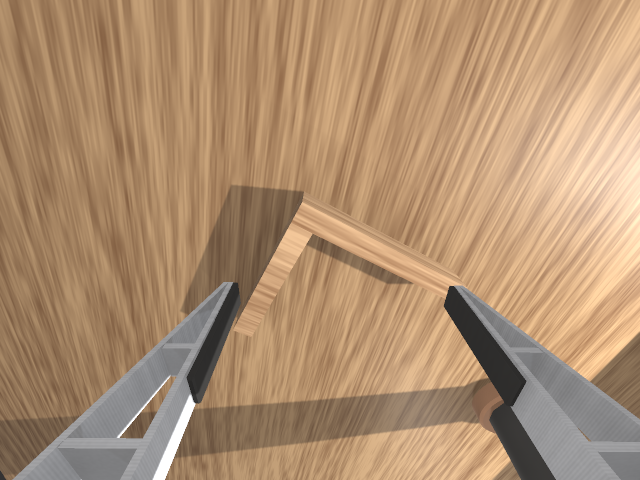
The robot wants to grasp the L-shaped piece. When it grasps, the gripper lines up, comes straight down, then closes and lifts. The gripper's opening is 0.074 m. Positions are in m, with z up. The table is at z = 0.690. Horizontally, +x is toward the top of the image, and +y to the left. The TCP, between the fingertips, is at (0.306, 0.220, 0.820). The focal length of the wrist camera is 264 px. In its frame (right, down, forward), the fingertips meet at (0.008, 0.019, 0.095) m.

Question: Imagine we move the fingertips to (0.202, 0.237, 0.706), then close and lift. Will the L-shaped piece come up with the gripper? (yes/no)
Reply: no

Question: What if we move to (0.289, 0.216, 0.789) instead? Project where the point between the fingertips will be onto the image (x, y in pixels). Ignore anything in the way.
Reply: (343, 282)

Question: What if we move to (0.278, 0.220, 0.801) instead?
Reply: (337, 316)

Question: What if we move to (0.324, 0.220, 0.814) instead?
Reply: (343, 242)

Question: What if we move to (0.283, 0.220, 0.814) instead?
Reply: (339, 329)
